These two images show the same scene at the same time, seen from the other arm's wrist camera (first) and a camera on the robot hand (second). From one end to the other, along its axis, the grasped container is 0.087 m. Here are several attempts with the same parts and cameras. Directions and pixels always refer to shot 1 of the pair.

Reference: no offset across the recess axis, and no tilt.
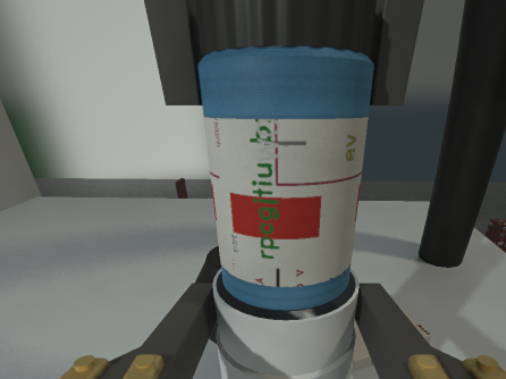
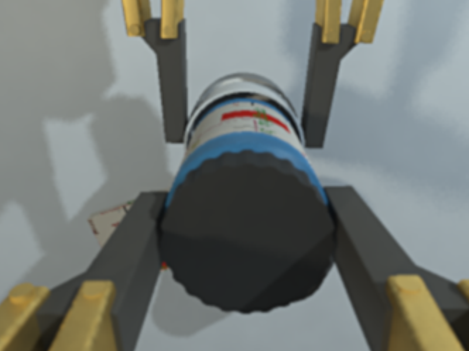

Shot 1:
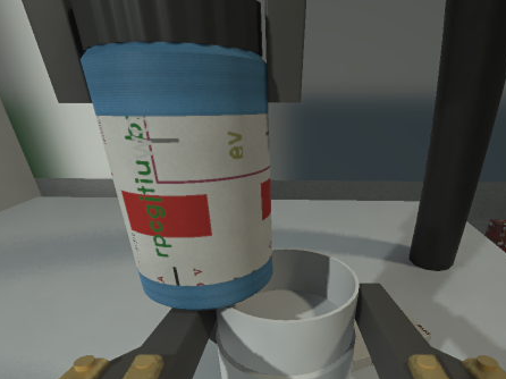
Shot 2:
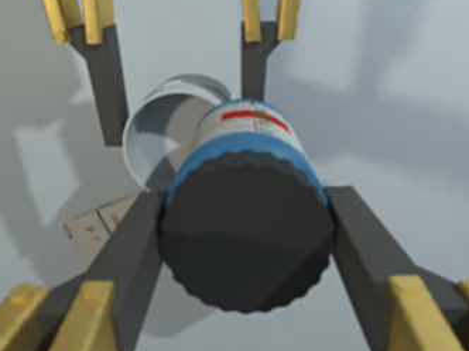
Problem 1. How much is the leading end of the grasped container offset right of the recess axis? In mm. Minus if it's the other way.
-30.9
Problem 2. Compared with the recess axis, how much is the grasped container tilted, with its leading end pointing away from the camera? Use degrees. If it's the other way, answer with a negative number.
0
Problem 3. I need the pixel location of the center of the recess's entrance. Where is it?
(285, 277)

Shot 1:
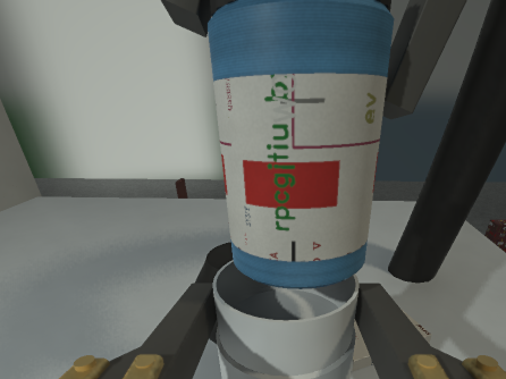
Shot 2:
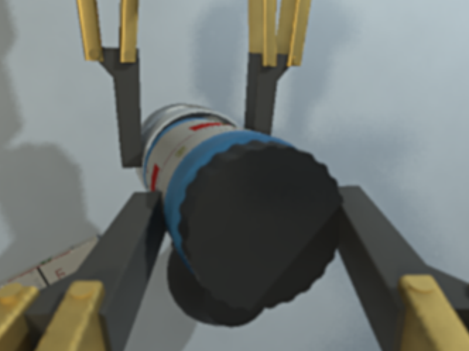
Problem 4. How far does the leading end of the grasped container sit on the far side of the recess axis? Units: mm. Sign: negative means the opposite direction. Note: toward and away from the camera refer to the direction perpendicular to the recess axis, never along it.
-0.4
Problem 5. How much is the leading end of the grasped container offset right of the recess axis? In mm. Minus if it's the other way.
5.1
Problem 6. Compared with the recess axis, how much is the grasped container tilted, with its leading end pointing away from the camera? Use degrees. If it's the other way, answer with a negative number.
0
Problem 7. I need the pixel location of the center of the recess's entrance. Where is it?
(285, 277)

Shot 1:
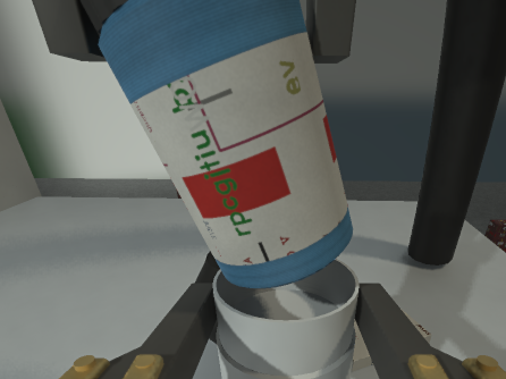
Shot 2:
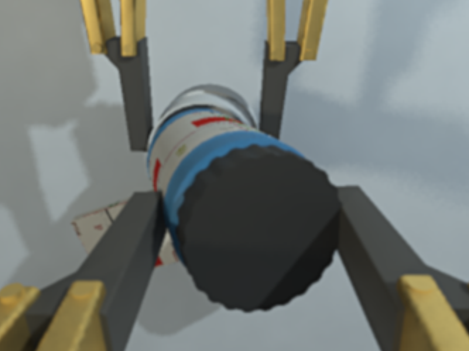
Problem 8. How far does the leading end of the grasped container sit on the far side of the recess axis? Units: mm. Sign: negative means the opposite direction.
-3.3
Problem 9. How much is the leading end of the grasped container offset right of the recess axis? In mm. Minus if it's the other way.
0.4
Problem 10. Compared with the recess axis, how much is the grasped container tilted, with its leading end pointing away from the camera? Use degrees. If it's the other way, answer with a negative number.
5
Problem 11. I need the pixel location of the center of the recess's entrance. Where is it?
(285, 277)

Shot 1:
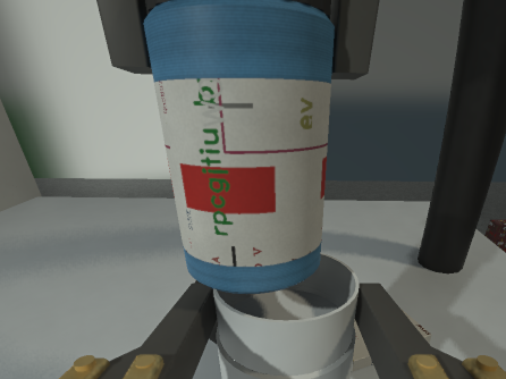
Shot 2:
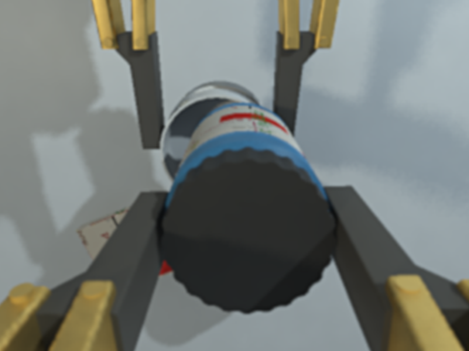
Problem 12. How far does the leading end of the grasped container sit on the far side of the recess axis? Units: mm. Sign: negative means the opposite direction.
-1.3
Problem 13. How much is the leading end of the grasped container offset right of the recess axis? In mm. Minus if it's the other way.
-12.4
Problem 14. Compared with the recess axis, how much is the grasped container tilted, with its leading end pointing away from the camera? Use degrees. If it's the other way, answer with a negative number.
0
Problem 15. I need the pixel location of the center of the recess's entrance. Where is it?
(285, 277)

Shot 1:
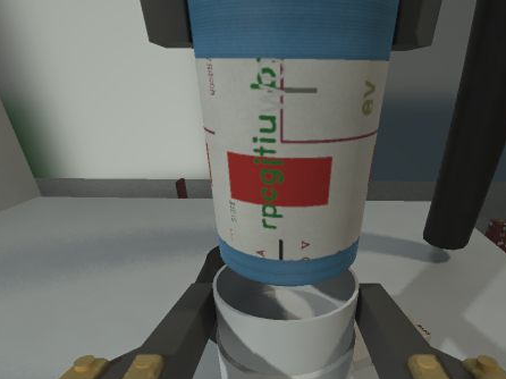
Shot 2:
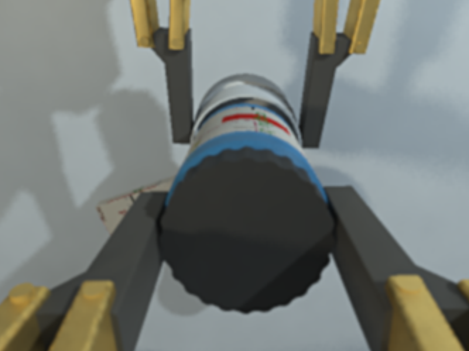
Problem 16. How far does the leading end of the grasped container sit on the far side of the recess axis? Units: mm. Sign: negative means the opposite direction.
-2.8
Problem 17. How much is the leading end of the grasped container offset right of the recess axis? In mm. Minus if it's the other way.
1.0
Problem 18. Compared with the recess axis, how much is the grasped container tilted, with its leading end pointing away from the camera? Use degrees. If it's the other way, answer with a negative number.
6
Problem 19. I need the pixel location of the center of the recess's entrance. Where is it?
(285, 277)
